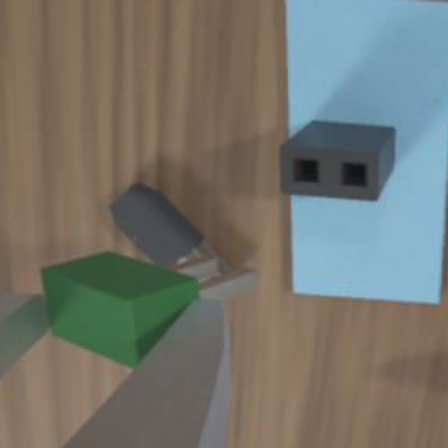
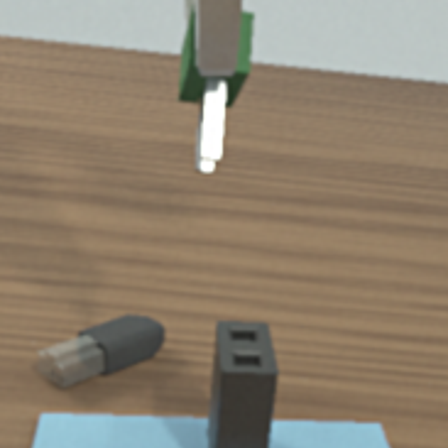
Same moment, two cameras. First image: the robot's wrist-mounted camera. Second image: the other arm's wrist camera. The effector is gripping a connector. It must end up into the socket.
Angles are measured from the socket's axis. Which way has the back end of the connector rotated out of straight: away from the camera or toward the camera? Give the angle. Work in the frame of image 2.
Away from the camera, 30°
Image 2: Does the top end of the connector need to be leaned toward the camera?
Yes
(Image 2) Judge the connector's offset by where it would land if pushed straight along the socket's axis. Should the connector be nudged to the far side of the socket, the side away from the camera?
No
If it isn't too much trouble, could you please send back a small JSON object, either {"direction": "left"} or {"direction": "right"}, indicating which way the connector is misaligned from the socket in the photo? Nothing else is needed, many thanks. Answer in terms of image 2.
{"direction": "left"}
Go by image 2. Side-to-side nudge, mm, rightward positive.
12.4 mm
